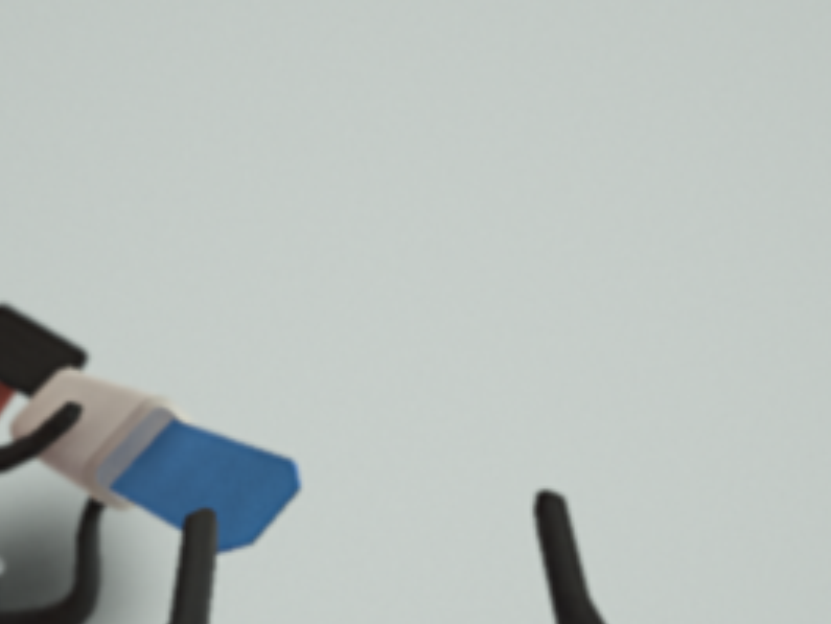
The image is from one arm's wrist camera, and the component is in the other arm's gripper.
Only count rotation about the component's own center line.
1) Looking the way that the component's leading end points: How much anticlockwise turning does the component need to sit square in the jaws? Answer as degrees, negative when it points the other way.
-10

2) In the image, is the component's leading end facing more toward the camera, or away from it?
toward
